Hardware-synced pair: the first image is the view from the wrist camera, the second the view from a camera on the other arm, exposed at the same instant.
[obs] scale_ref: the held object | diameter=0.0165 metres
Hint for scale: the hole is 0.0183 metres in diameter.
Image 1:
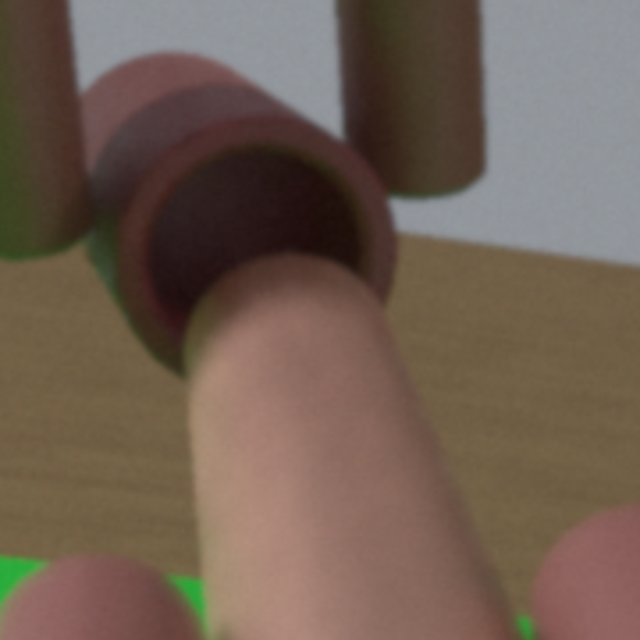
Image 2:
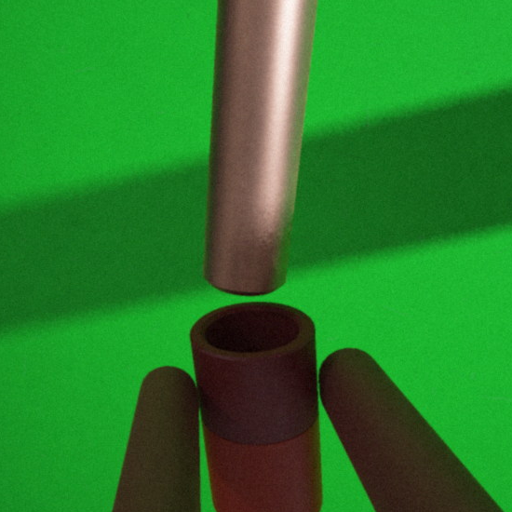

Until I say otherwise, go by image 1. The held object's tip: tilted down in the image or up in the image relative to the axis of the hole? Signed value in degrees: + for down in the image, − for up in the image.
-1
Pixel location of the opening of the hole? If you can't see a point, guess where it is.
(257, 258)
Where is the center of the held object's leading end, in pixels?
(287, 348)
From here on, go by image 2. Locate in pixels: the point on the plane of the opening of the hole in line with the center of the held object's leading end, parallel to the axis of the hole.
(246, 313)
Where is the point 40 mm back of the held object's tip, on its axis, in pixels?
(260, 71)
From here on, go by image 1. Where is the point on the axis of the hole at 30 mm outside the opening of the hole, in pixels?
(353, 357)
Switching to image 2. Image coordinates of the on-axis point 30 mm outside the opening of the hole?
(236, 175)
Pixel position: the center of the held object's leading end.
(243, 282)
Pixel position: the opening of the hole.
(250, 326)
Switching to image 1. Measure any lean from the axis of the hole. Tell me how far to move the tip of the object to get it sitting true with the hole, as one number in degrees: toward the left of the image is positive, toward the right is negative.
9°
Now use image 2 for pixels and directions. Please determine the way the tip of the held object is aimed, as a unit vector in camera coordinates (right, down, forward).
[-0.02, 0.94, 0.35]
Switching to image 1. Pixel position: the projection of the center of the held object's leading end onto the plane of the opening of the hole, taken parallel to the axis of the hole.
(267, 326)
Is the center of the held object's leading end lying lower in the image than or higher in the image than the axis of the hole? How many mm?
lower, 5.9 mm
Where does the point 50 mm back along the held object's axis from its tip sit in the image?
(352, 607)
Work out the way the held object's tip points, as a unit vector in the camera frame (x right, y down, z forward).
[0.09, -0.23, 0.97]
